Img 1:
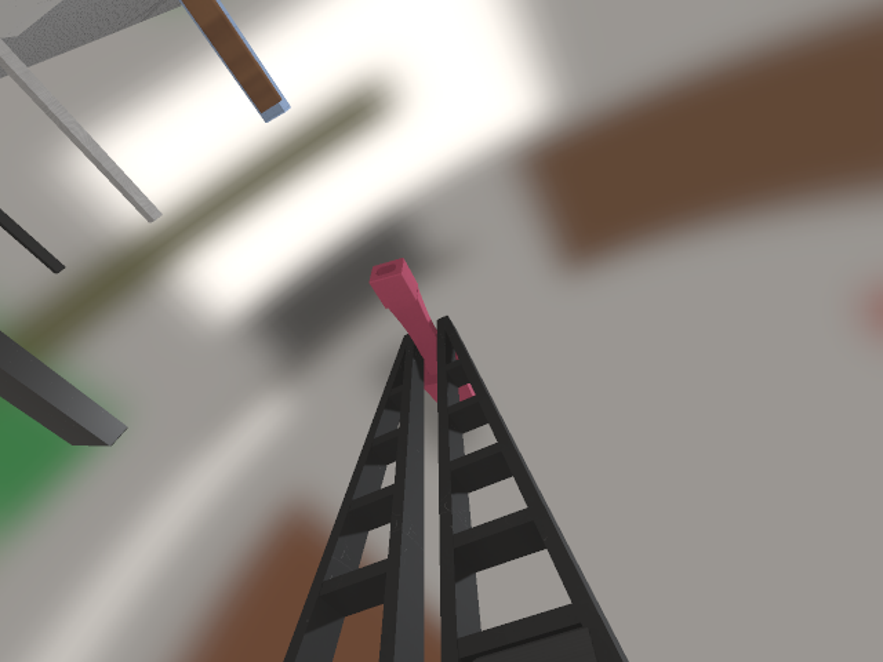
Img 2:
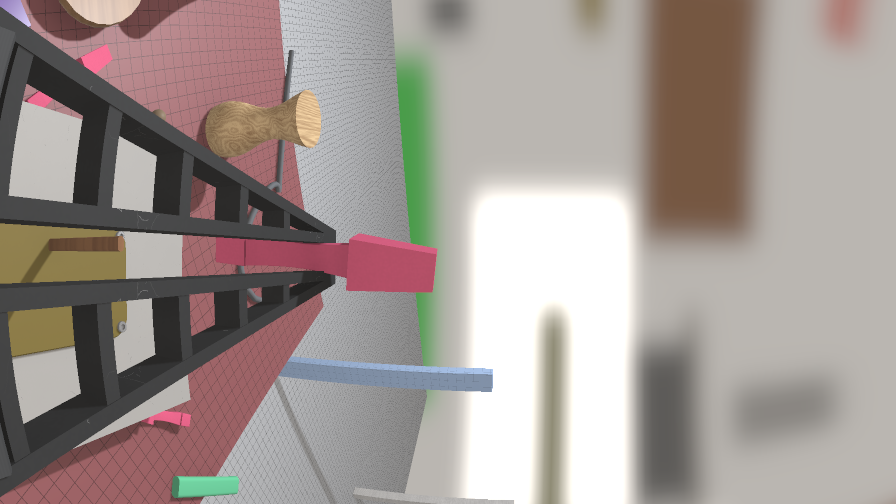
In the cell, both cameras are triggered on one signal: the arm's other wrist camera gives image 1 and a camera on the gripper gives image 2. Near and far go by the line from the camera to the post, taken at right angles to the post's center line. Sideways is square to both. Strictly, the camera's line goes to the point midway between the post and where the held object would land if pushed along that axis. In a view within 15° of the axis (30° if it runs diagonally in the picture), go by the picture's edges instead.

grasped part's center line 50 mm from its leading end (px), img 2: x=374, y=263
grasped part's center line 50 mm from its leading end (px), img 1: x=450, y=378
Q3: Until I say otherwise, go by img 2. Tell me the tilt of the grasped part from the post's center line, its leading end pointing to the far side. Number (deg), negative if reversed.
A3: -8
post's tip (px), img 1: x=271, y=106
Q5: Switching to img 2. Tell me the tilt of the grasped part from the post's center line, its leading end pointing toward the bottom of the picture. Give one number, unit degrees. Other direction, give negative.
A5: -6
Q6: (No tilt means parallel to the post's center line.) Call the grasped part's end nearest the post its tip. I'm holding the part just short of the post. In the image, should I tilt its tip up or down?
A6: Down
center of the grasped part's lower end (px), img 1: x=386, y=269
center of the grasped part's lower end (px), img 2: x=221, y=245
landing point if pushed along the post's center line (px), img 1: x=273, y=105
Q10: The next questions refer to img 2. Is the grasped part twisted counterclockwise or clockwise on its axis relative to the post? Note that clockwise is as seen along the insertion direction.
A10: counterclockwise
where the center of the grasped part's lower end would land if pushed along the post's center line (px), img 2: x=127, y=245
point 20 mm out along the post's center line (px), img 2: x=155, y=243
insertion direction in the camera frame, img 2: [-0.99, 0.00, 0.13]
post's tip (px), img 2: x=120, y=243
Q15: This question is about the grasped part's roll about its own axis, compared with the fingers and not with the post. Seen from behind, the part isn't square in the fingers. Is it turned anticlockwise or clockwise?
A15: anticlockwise
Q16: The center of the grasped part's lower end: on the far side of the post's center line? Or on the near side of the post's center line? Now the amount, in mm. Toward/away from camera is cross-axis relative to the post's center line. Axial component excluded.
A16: far side, 3.4 mm
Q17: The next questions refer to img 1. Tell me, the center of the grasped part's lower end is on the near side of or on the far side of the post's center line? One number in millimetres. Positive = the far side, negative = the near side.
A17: +3.5
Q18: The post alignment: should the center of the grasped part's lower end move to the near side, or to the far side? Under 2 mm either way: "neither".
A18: near side
